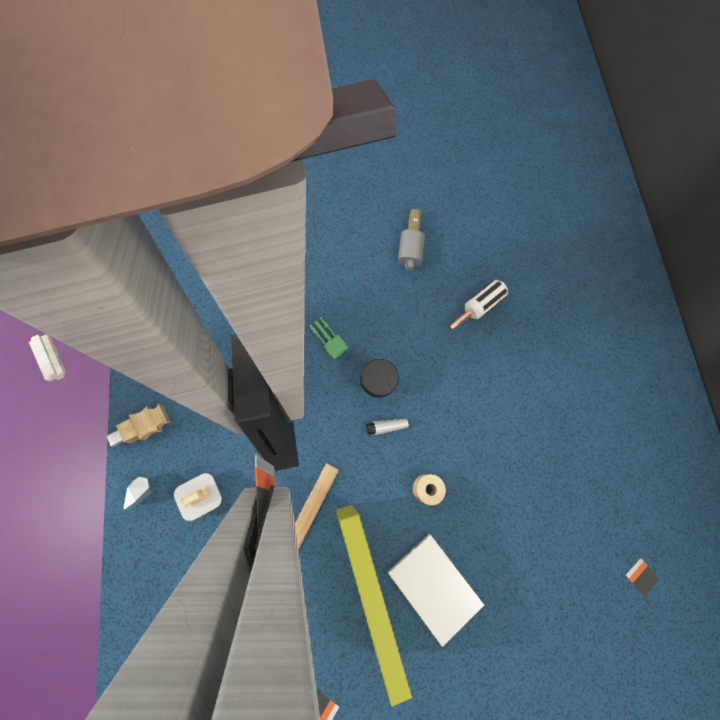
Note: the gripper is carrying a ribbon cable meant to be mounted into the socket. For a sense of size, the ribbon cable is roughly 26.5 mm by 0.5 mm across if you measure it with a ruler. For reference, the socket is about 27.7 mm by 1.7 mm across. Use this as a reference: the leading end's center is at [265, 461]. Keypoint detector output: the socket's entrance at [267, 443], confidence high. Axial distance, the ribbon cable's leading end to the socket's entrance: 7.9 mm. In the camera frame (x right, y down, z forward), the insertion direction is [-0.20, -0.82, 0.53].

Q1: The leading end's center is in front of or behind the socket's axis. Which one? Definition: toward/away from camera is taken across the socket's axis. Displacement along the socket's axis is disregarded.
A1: In front
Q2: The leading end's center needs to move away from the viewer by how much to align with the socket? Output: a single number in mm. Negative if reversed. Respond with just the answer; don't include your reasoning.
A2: 3.5
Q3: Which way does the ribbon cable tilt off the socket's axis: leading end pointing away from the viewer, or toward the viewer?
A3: Toward
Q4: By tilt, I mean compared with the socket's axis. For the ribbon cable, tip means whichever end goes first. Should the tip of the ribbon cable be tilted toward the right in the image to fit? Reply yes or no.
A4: no
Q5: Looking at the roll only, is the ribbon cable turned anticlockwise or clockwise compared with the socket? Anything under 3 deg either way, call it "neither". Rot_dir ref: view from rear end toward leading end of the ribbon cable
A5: neither
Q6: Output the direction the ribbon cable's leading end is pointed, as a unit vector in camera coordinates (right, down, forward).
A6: [-0.14, -0.91, 0.39]
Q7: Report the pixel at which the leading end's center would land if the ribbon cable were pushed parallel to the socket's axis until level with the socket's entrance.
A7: [263, 440]
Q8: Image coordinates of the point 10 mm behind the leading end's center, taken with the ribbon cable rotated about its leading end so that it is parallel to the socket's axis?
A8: [267, 488]
